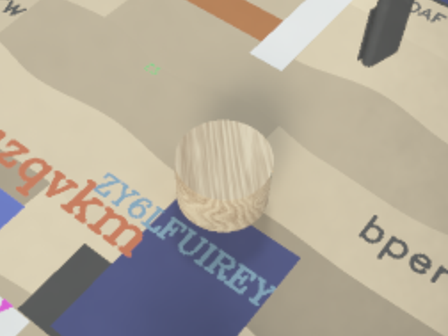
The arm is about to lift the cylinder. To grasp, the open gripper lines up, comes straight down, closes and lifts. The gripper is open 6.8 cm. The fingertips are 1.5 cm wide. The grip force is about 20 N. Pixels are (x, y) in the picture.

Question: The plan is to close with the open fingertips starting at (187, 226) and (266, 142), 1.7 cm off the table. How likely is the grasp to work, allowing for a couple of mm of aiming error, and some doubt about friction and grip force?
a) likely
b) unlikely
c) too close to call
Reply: a
